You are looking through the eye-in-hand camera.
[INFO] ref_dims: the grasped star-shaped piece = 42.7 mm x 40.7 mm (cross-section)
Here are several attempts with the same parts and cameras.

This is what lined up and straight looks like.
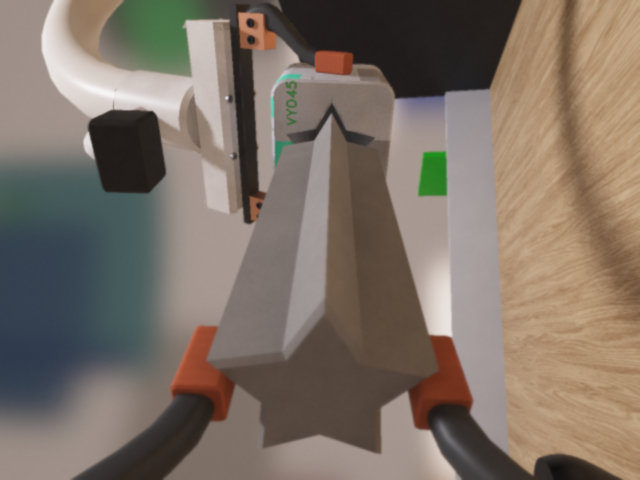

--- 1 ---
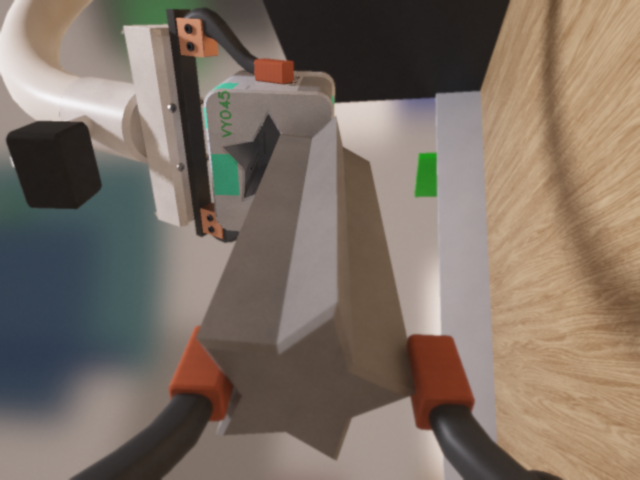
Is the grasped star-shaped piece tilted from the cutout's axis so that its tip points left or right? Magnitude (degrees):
0.0°
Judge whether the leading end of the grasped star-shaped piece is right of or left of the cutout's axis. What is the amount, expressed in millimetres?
right, 23.1 mm
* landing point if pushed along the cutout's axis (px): (321, 160)
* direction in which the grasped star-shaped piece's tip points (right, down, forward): [0.03, -0.49, 0.87]
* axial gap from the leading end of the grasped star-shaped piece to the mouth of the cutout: 1.6 mm

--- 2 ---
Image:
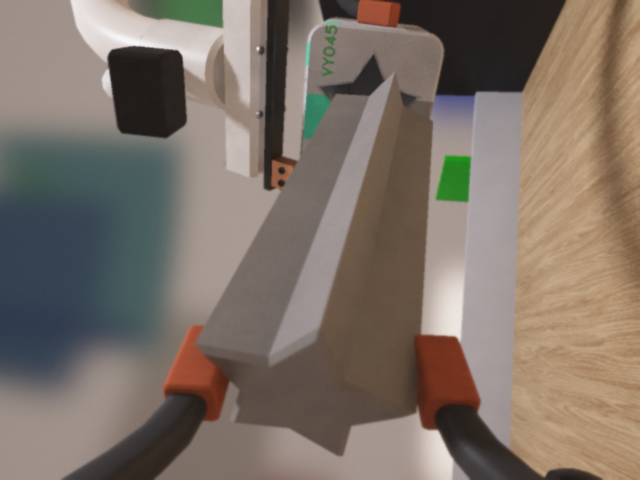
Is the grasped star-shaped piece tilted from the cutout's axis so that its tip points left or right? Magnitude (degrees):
right, 7.4°
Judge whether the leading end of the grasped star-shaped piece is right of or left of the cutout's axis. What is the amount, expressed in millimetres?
right, 6.3 mm
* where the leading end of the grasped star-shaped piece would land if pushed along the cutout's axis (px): (379, 115)
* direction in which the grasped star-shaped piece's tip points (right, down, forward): [0.22, -0.61, 0.76]
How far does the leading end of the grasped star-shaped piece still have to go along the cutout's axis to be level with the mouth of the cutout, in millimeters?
Can't tell exactly from nearly end-on: probably 2 to 23 mm. A look from the side would help.

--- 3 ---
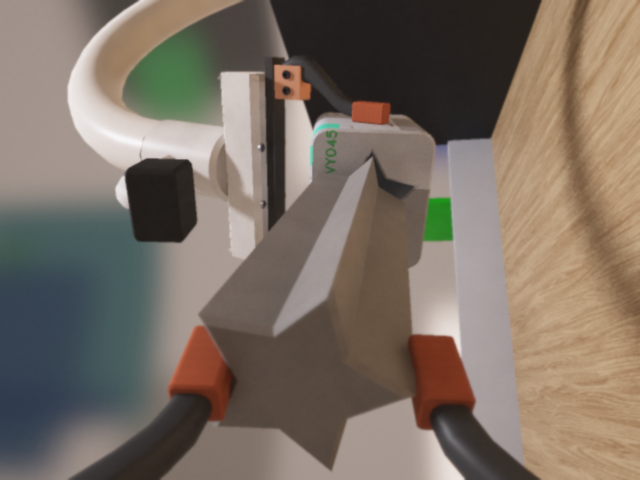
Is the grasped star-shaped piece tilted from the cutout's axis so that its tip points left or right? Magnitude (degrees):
right, 7.1°
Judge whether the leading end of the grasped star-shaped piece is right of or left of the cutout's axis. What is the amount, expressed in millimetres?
left, 5.4 mm
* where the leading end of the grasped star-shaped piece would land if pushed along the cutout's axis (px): (356, 198)
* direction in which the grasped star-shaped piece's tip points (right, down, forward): [0.16, -0.34, 0.92]
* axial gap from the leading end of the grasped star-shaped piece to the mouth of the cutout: 3.0 mm

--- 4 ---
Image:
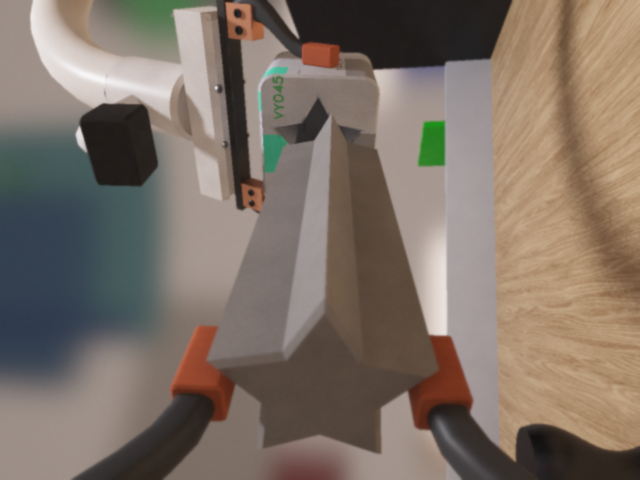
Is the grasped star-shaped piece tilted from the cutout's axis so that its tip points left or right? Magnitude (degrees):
right, 0.3°
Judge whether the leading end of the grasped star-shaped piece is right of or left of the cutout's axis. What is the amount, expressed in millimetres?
right, 6.7 mm
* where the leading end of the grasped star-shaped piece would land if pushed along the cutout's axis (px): (330, 143)
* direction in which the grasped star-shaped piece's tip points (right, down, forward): [0.03, -0.49, 0.87]
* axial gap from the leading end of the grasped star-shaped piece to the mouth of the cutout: 22.9 mm

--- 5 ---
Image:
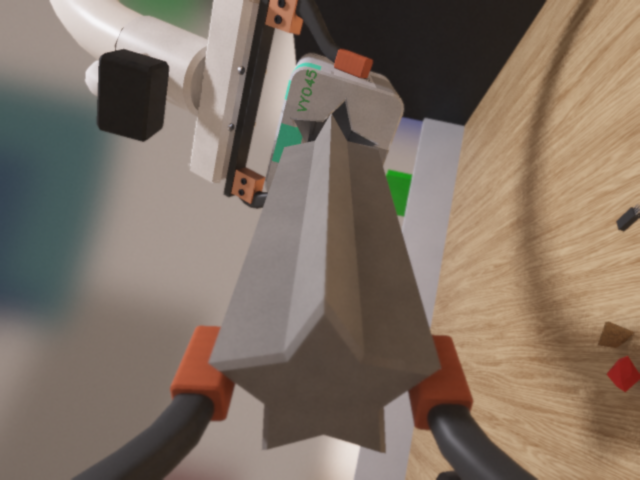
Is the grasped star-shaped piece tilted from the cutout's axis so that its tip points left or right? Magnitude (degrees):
0.0°
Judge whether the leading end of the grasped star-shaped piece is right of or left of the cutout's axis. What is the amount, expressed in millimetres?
0.0 mm
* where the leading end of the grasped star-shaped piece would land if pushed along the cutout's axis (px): (331, 145)
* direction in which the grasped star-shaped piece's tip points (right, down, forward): [0.03, -0.49, 0.87]
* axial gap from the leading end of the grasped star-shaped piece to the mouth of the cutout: 24.8 mm

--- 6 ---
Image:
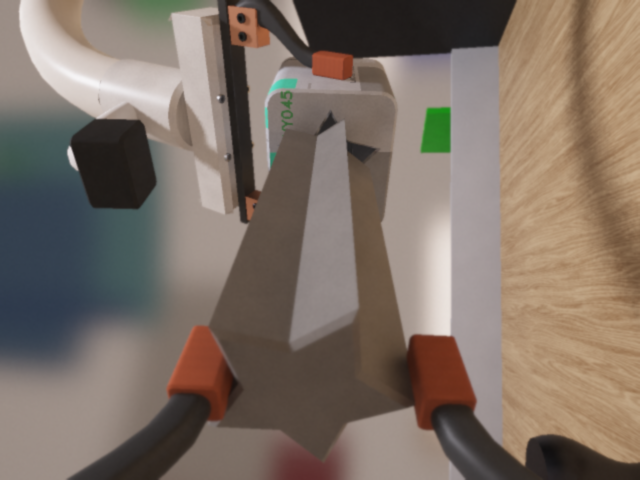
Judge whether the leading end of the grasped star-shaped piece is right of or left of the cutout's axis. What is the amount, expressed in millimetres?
left, 3.0 mm
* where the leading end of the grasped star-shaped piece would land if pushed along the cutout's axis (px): (322, 159)
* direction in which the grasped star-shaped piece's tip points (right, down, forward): [0.03, -0.49, 0.87]
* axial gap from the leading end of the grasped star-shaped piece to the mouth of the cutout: 2.1 mm

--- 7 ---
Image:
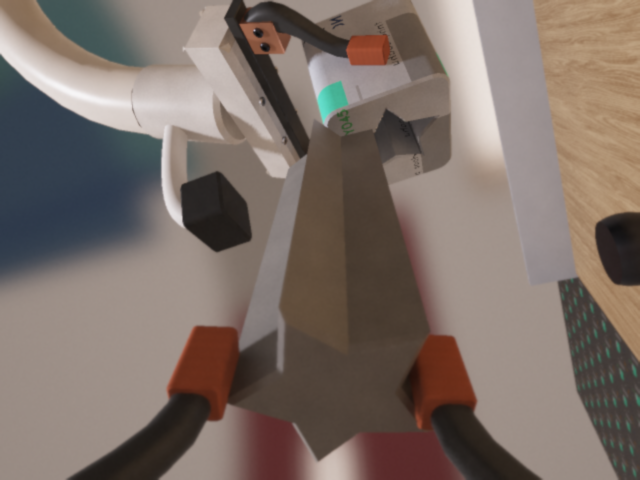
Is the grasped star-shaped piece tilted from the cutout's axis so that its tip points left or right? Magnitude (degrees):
right, 2.0°
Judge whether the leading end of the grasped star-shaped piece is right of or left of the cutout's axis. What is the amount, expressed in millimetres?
left, 29.1 mm
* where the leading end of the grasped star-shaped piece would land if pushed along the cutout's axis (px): (330, 142)
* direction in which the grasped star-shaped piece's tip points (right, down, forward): [0.03, -0.49, 0.87]
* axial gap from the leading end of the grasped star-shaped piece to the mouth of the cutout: 11.8 mm
